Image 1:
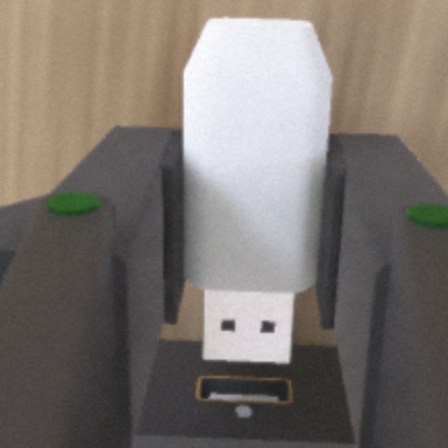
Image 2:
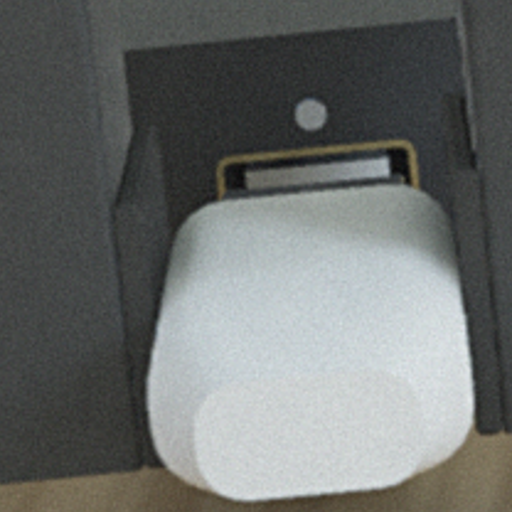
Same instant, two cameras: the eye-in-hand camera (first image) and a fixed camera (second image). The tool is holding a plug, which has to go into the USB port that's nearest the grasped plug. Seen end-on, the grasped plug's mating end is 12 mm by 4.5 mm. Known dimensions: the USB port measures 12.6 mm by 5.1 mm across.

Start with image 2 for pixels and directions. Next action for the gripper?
It's lined up and straight, so slide it straight in.
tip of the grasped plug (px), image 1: [247, 353]
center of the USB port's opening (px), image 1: [244, 389]
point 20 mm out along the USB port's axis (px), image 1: [248, 262]
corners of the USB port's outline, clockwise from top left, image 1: [201, 377], [288, 380], [289, 402], [198, 398]
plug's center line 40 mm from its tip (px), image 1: [258, 68]
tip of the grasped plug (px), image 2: [315, 214]
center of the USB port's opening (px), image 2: [319, 191]
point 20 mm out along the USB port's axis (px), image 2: [317, 270]
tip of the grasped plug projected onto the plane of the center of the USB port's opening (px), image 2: [316, 192]
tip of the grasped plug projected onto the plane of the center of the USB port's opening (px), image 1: [245, 389]
